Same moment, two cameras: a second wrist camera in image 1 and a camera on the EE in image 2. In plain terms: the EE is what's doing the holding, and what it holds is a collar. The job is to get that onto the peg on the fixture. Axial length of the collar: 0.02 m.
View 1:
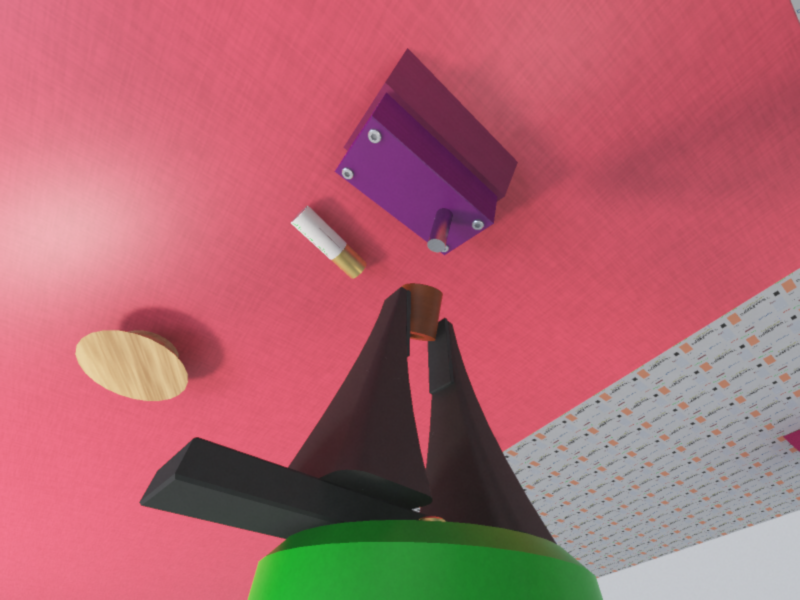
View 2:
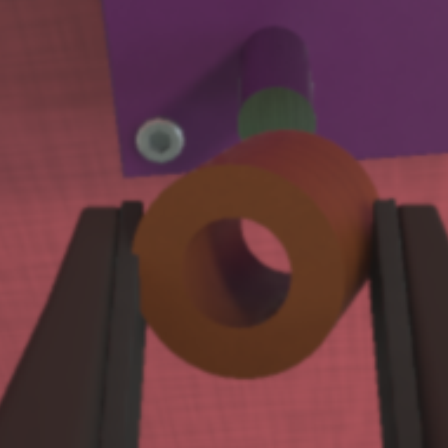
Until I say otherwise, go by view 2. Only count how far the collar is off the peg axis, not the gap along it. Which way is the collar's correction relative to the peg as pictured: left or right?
Left
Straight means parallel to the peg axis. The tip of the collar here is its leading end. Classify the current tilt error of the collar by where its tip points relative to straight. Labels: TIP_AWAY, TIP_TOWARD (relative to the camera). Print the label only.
TIP_AWAY
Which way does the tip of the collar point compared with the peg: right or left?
Right
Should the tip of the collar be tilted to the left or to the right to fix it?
The tip should be tilted to the left.
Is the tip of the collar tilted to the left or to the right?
The tip is tilted to the right.
